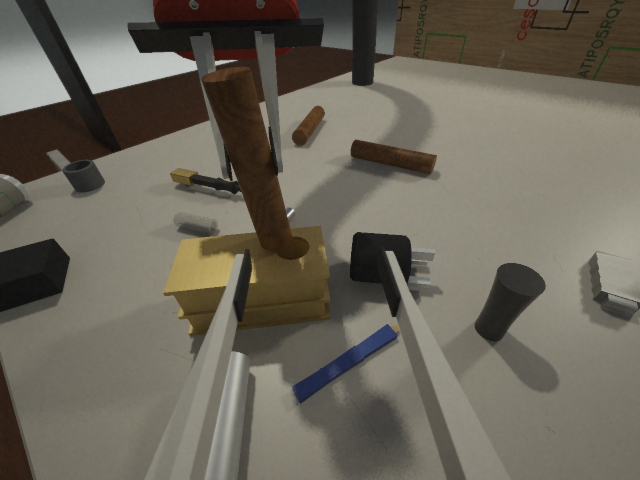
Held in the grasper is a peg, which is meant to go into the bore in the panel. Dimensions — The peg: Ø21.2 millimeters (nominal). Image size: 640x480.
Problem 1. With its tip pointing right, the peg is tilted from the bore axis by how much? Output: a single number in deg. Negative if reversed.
5

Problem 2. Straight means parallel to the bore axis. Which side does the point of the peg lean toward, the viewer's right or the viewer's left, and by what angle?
The viewer's right, 5°

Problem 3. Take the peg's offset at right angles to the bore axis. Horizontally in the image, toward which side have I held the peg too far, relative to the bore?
The left.

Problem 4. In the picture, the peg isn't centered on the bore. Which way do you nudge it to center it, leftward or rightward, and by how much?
Rightward, 9.3 mm

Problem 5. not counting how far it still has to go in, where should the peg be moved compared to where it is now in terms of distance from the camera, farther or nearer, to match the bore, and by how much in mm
nearer, 8.4 mm

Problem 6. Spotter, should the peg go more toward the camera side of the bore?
Yes
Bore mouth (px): (292, 247)
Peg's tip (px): (276, 239)
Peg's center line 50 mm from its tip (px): (255, 170)
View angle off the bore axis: 47°
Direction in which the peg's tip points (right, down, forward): [0.12, 0.73, 0.68]
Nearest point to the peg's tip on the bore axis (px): (292, 245)
